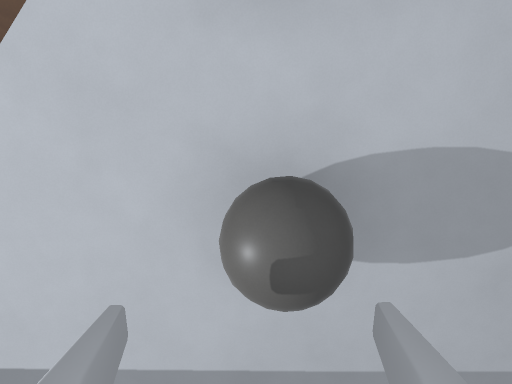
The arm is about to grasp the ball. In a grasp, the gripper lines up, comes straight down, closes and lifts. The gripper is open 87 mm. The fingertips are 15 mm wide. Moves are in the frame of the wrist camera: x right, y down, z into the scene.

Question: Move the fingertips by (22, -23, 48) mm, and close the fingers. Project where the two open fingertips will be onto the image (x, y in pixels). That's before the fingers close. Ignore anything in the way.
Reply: (204, 239) and (394, 238)

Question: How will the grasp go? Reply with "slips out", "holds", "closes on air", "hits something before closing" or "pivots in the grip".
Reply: holds
